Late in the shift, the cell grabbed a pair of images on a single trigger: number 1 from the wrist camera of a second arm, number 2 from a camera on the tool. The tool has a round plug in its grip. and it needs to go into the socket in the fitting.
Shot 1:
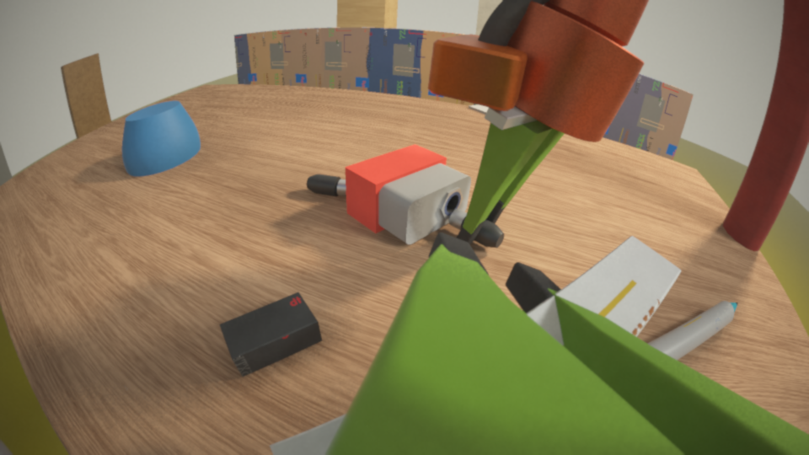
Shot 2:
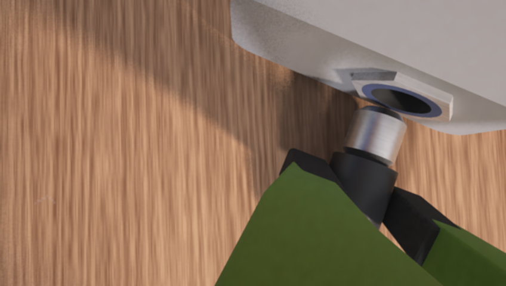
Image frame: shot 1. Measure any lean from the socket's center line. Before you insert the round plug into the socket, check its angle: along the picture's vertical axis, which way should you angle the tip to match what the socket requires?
Up
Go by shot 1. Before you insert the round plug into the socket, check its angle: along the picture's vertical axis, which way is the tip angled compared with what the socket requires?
Down
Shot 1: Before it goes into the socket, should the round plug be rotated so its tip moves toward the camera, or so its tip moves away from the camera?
It should be rotated so its tip moves away from the camera.
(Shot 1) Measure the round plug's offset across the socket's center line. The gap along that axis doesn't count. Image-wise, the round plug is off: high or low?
Low
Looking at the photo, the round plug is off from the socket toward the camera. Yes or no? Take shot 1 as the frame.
No
